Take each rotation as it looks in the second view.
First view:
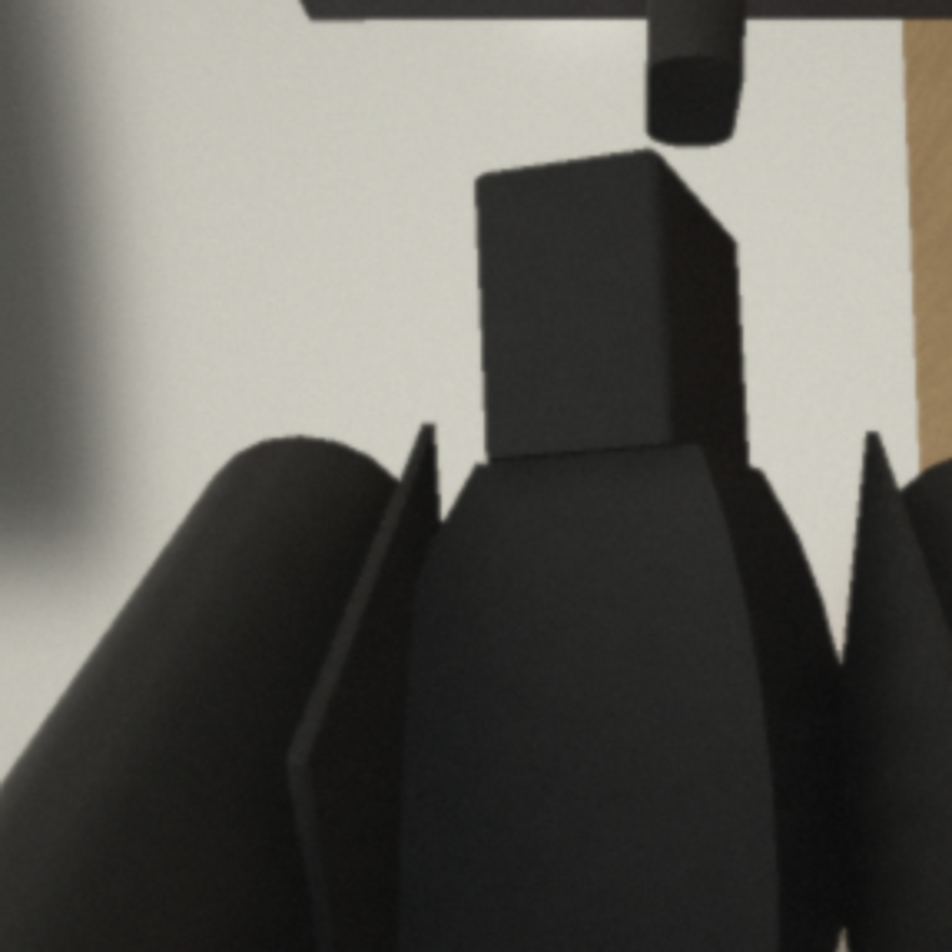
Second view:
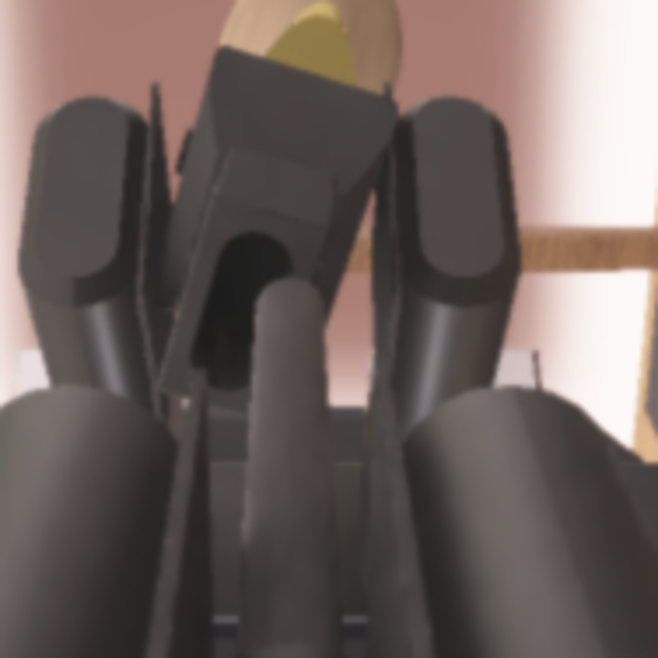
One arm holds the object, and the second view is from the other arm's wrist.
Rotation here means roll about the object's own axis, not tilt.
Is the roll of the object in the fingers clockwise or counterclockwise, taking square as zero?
clockwise

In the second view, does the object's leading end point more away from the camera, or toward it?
toward

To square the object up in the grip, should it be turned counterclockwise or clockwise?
counterclockwise
